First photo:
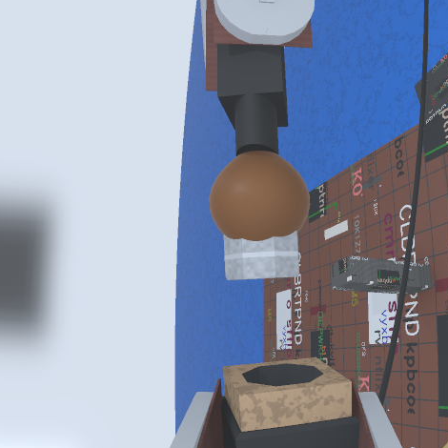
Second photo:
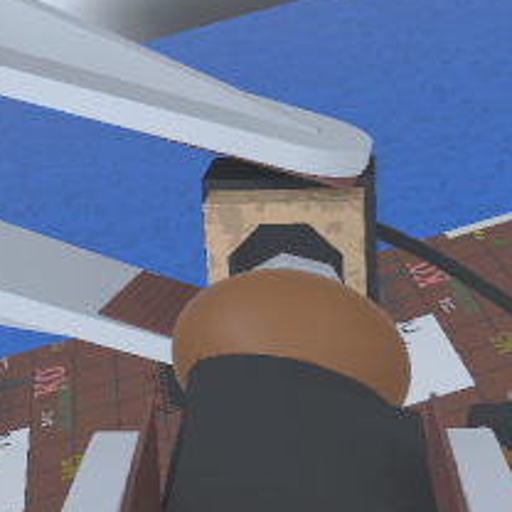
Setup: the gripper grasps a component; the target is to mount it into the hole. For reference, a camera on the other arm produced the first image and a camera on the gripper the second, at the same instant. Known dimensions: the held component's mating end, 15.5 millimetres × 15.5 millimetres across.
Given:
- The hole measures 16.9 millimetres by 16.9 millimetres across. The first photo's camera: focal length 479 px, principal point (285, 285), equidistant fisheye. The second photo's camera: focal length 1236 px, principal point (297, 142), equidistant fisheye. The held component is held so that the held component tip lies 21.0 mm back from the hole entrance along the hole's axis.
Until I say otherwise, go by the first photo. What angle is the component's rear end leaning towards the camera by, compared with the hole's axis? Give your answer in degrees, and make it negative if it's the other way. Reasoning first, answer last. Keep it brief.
If it were straight, the component would be seen about 86° from end-on
It's seen about 90° from end-on
Its rear end leans 90 - 86 = 4° away from the camera, so its tip points towards the camera
Answer: -4

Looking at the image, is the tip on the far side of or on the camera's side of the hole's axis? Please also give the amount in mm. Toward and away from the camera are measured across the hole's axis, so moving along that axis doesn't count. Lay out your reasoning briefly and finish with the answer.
The first photo: tip at (263, 278), hole at (282, 373)
The second photo: tip at (291, 311), hole at (286, 278)
Let g be the gap along the axis, d the offset away from the first photo's camera, and s the offset to the right in the first photo
s ≈ -3.2 mm
In the first photo it looks 20.6 mm out along the axis: 0.96 g + 0.27 d = 20.6
In the second photo it looks 1.6 mm across the axis (right is positive): 1.0 d + 0.05 s = 1.6
Solving: g = 21.0 mm, d = 1.8 mm
Answer: Far side, 1.8 mm
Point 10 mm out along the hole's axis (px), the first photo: (280, 329)
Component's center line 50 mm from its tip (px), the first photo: (254, 63)
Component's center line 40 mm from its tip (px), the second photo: (292, 454)
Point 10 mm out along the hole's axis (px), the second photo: (280, 302)
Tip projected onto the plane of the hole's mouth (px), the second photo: (302, 261)
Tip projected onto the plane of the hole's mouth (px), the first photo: (267, 372)

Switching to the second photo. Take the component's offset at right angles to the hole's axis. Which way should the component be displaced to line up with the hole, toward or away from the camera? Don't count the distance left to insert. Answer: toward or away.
away

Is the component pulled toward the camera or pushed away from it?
pulled
